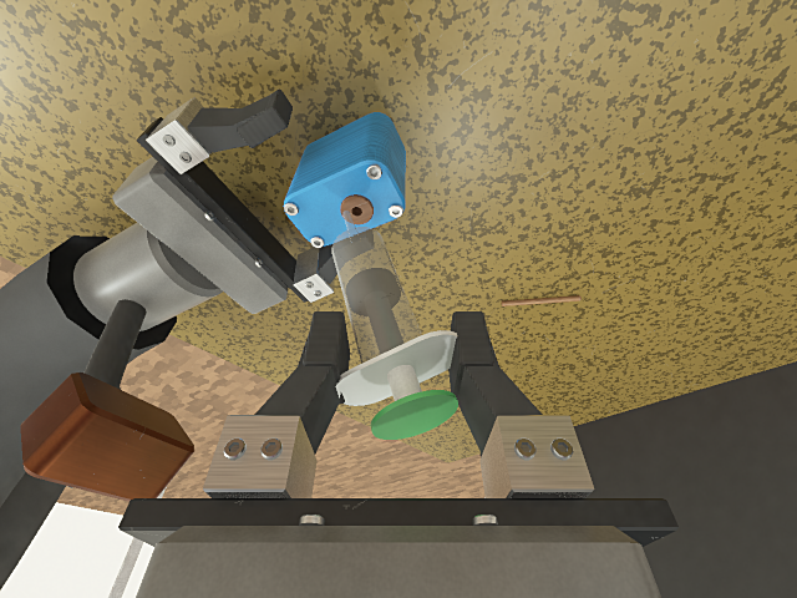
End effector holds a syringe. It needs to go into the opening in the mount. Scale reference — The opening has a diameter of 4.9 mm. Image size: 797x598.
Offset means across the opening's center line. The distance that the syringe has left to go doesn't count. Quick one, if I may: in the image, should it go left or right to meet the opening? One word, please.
right
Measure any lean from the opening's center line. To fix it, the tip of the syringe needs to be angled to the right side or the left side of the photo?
It needs to be angled to the right side.
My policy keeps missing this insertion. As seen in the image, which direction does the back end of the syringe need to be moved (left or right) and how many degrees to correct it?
Left, 17.5 degrees
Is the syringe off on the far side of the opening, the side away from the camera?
No
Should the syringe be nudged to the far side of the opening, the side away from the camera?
Yes
